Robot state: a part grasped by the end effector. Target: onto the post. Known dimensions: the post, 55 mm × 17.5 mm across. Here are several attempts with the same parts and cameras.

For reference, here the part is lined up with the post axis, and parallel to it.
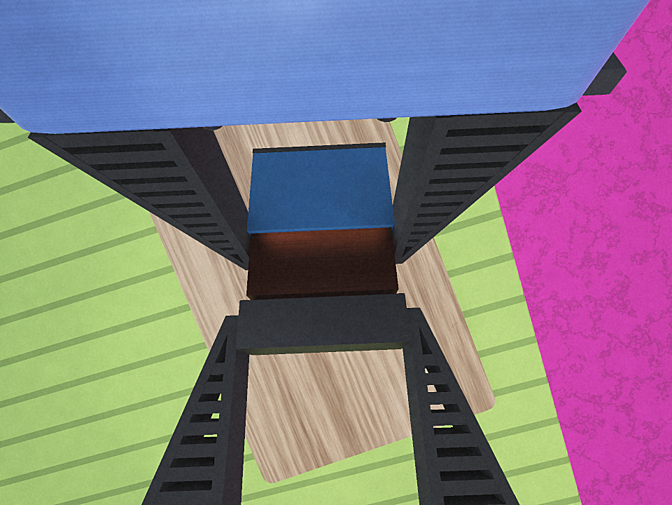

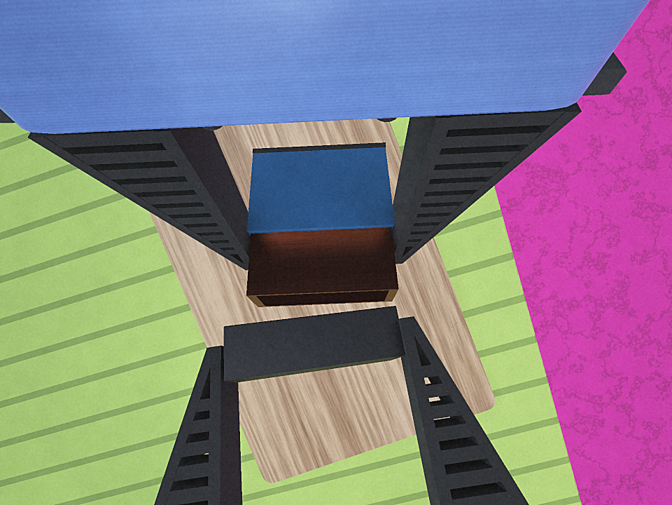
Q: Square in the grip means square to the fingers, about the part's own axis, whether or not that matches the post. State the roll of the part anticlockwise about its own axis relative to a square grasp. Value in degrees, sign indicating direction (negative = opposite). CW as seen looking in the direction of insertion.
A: -9

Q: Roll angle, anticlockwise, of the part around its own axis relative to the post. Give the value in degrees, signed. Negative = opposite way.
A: -7

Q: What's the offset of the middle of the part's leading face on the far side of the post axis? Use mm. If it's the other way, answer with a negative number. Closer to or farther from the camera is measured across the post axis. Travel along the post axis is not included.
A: -2

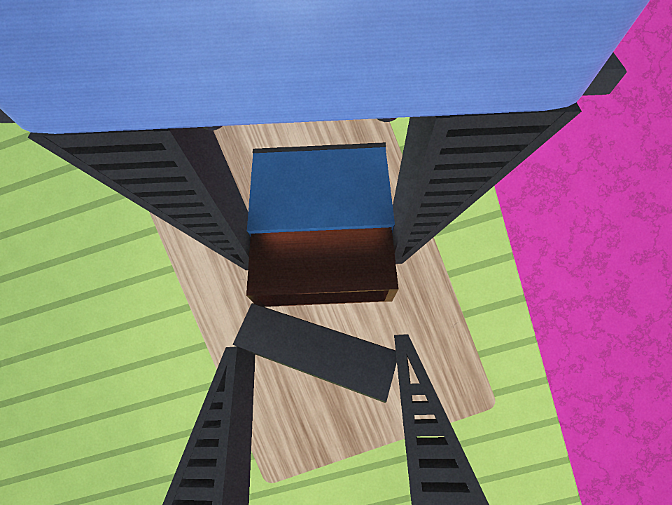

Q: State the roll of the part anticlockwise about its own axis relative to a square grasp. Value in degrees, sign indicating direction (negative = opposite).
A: -7

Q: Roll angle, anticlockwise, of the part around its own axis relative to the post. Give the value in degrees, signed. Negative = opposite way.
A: 6

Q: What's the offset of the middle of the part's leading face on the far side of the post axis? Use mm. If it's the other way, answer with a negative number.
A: 9

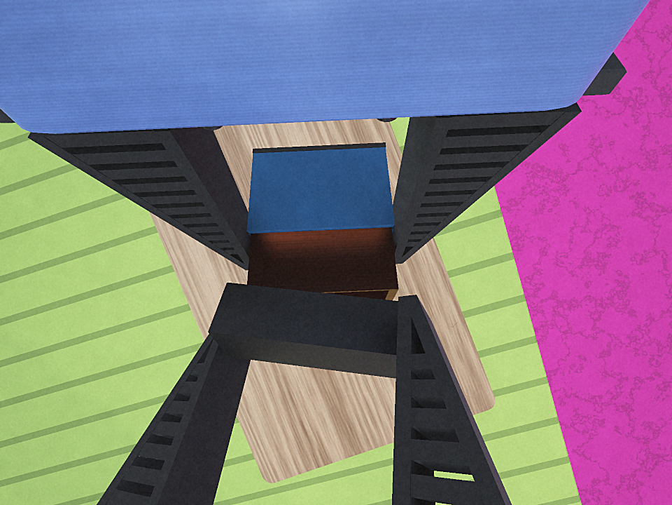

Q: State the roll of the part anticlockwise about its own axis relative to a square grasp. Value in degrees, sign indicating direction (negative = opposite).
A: -26

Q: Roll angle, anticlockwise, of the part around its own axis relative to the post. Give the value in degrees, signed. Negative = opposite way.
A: 0

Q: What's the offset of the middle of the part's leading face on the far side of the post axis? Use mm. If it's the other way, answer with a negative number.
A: -15

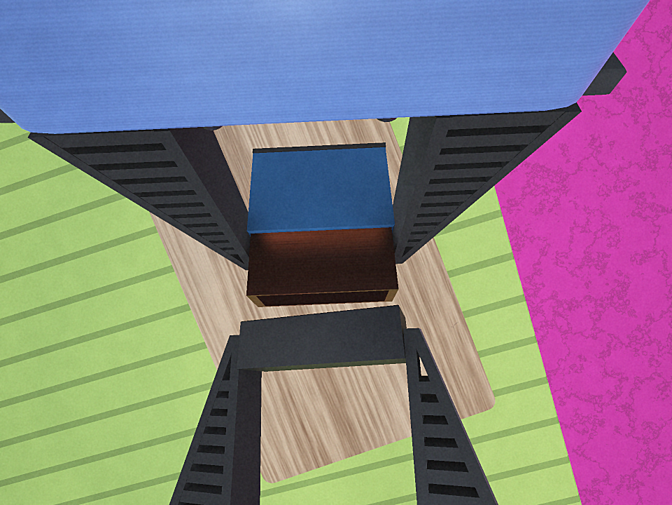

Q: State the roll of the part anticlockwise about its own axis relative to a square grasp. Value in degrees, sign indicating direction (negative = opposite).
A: 0

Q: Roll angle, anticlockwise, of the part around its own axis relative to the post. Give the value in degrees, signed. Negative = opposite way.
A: 15

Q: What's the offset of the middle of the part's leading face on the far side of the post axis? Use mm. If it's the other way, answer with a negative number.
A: 0

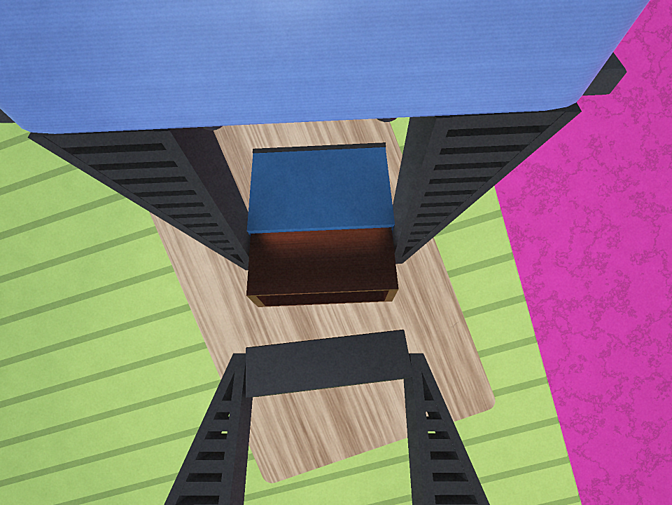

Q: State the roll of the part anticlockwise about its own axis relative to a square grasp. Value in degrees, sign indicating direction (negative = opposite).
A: 0

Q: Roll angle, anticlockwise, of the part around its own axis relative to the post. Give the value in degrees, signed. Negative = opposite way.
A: -2

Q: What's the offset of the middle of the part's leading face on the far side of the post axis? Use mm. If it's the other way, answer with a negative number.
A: 10

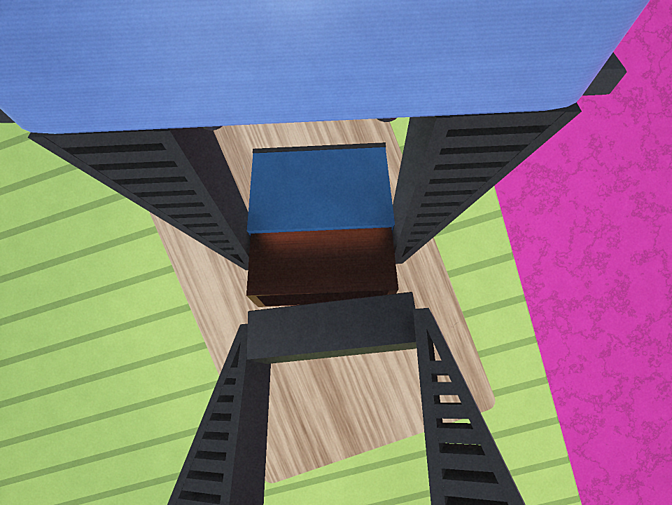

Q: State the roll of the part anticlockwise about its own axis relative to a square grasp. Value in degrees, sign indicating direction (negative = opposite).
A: -14

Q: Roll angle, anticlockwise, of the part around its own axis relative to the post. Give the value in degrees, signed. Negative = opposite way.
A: 6

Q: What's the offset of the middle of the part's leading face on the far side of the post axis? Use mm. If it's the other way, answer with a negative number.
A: 0

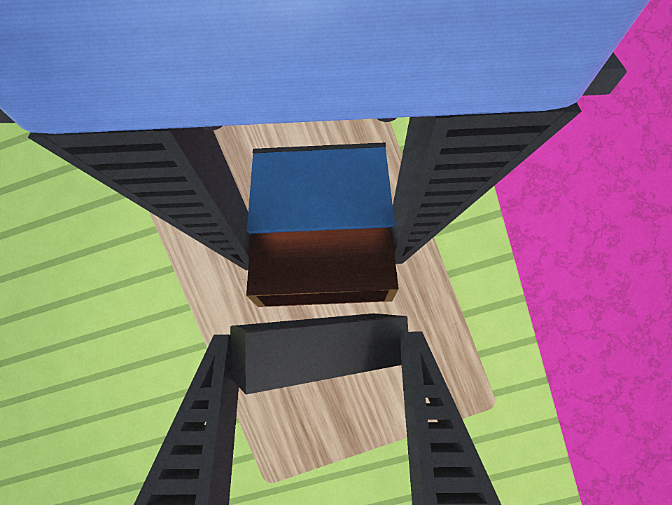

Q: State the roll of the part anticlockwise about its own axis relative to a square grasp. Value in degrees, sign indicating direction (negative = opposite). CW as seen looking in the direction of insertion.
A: -30

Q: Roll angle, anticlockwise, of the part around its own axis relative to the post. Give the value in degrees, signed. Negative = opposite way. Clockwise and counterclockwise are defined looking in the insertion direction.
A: -29

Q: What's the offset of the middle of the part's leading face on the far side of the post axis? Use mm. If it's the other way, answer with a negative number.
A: -9
